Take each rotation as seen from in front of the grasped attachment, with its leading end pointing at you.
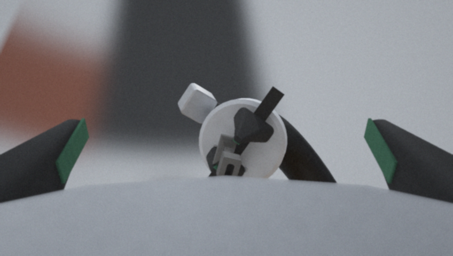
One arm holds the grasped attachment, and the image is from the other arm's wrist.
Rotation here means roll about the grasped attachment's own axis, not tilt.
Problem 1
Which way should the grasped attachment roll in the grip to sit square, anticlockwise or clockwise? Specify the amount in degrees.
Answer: 18° clockwise
